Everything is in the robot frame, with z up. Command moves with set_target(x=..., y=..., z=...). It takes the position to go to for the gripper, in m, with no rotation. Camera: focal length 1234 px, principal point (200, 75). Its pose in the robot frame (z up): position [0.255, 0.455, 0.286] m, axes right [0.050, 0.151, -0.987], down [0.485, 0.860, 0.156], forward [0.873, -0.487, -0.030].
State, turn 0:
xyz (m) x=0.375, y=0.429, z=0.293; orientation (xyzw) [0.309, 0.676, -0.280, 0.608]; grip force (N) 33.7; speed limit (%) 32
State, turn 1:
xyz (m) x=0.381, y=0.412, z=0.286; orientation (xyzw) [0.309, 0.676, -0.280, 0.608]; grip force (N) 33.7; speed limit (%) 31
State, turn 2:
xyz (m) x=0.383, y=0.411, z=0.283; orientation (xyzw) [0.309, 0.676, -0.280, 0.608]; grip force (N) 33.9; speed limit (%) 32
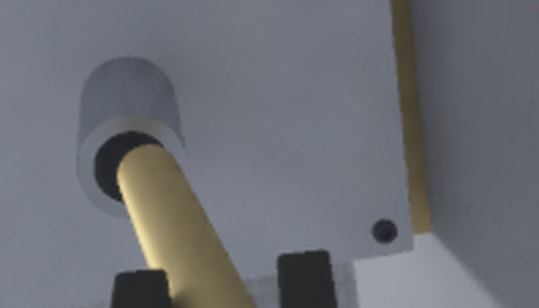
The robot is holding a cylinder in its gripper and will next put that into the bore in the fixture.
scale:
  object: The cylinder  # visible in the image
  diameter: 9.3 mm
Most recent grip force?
33.9 N
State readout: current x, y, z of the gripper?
x=0.383, y=0.411, z=0.283
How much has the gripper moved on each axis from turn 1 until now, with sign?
x=0.002, y=-0.001, z=-0.003
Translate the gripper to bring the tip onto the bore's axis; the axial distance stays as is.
set_target(x=0.385, y=0.413, z=0.286)
